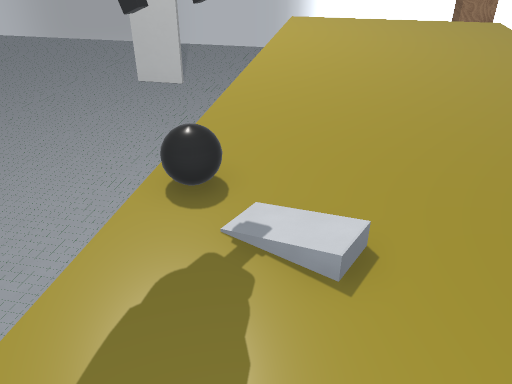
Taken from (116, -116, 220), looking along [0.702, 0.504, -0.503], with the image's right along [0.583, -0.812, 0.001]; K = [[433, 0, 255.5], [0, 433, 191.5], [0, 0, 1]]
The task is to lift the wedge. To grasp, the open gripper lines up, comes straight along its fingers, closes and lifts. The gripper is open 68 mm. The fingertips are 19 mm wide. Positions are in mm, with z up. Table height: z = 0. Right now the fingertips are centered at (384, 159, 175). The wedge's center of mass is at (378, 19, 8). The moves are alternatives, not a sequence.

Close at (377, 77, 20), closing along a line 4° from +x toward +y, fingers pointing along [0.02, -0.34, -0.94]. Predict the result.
The fingers miss it, and close on air.

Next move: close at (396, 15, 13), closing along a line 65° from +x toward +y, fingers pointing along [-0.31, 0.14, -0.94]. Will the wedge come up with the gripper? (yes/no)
no

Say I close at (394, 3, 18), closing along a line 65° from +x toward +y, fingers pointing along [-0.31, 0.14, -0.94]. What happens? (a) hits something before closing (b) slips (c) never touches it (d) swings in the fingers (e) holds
b

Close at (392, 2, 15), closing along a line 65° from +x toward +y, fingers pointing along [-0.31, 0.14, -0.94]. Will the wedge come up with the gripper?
No

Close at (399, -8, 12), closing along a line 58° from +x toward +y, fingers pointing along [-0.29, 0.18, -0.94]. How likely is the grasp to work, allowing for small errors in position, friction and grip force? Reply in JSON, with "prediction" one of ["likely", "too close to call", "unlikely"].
{"prediction": "unlikely"}

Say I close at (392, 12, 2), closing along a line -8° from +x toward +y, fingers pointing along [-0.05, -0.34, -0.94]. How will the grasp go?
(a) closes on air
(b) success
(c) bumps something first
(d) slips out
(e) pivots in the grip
c

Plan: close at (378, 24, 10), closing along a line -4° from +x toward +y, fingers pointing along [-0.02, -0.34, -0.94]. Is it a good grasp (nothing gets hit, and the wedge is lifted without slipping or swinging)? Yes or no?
Yes

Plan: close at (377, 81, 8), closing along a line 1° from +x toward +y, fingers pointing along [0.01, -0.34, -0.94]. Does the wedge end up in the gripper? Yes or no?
No

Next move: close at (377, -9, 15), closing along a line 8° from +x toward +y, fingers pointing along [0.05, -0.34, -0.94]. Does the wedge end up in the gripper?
Yes.

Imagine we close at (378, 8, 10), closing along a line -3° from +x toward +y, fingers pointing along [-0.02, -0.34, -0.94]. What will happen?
It's held firmly, and lifts cleanly.

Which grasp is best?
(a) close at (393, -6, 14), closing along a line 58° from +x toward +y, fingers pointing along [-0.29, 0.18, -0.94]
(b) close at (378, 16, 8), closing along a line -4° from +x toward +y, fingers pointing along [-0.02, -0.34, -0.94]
(b)

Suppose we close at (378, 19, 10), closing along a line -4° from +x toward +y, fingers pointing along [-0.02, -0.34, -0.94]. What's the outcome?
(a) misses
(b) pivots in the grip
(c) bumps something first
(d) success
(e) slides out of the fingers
d
